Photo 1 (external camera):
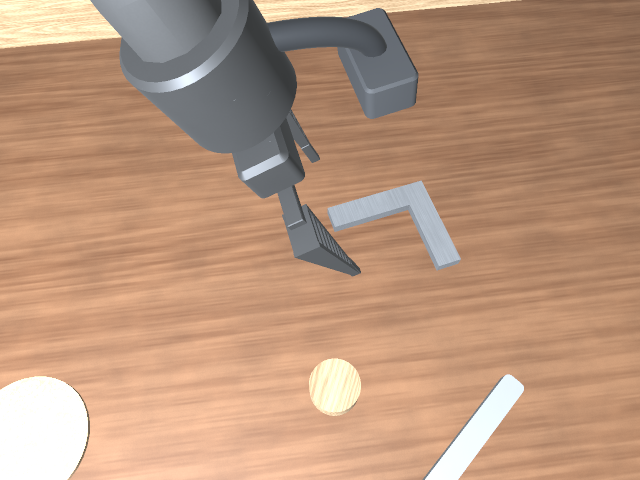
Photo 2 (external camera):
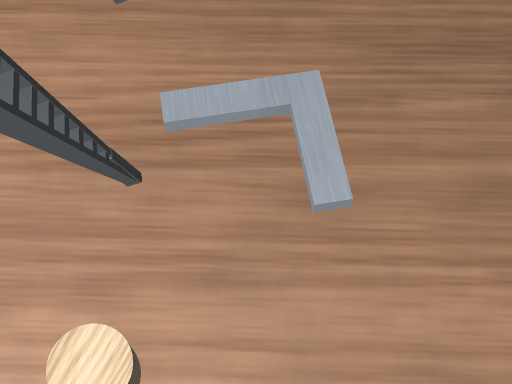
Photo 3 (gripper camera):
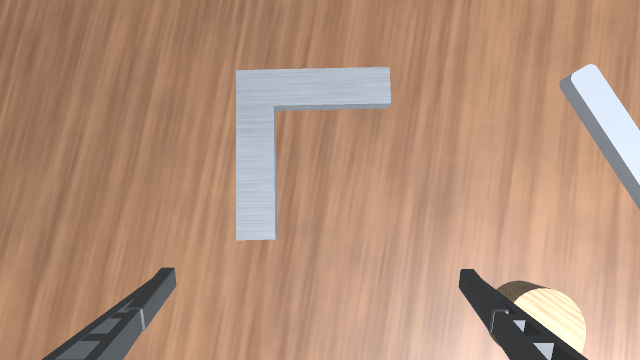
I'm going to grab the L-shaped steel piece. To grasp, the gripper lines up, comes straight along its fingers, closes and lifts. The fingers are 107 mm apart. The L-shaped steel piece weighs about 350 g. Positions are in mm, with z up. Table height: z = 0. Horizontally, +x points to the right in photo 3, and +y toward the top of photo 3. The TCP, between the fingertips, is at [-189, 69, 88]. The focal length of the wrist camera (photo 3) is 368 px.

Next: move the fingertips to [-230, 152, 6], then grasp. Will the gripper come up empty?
No

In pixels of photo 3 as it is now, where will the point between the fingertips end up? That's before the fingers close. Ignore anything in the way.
[253, 121]
